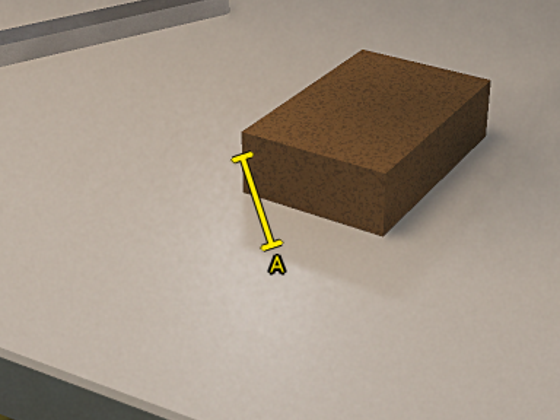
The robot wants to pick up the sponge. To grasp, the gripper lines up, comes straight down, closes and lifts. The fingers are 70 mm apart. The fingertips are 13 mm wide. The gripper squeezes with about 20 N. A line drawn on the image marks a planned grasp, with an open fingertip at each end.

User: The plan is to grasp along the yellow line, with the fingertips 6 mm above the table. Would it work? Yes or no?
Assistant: No
